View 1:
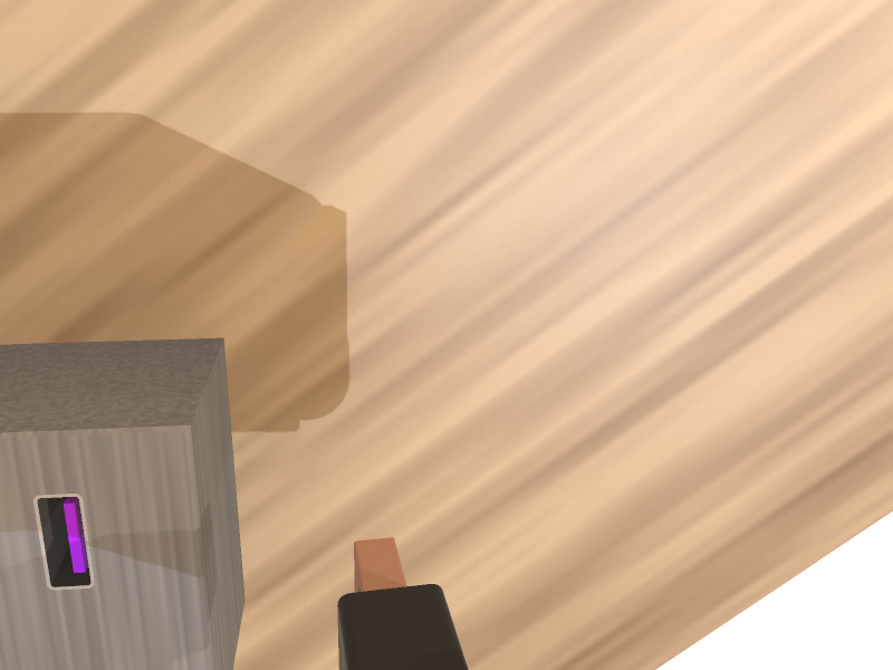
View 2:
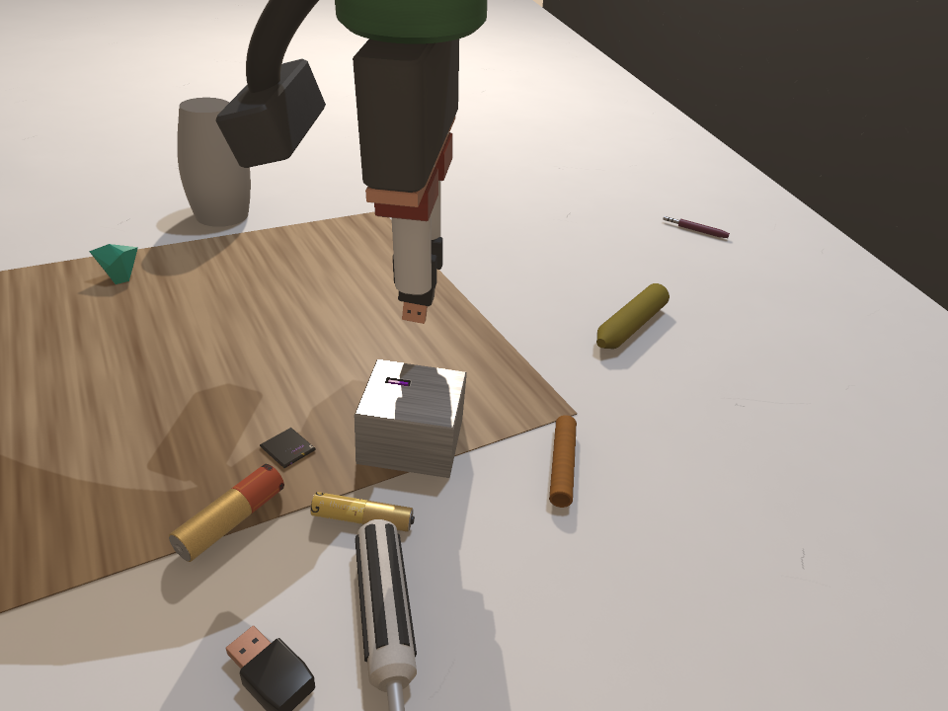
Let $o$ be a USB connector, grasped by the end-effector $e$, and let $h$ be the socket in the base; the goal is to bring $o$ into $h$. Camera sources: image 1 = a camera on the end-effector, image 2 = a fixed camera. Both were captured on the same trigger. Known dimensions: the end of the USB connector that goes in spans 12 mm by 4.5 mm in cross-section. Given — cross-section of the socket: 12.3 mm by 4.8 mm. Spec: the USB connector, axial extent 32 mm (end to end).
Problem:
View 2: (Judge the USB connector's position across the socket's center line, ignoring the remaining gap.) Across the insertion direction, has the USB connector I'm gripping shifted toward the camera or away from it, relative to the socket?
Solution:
It has shifted away from the camera.

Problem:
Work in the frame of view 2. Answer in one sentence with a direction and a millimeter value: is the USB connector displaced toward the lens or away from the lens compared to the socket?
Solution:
It is displaced 36.0 mm away from the lens.

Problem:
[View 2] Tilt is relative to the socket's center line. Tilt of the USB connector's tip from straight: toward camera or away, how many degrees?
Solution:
Toward, 5°

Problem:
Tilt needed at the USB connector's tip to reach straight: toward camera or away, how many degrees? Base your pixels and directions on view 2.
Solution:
Away, 5°

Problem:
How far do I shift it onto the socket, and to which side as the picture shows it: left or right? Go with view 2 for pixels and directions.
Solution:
7.2 mm to the left

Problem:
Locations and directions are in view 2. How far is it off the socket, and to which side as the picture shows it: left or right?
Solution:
7.2 mm to the right

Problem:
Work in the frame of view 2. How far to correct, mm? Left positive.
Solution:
7.2 mm

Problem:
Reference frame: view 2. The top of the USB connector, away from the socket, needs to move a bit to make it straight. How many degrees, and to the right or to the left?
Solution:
4° to the left

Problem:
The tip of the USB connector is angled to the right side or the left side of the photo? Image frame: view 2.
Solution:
It is angled to the left side.
